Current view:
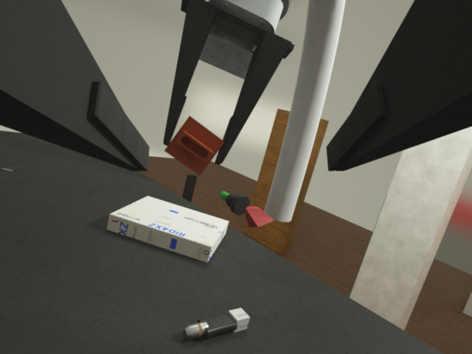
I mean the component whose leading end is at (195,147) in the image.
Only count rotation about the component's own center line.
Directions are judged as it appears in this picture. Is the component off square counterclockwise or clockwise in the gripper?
Clockwise

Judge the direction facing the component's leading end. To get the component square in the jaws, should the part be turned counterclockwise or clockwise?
Counterclockwise
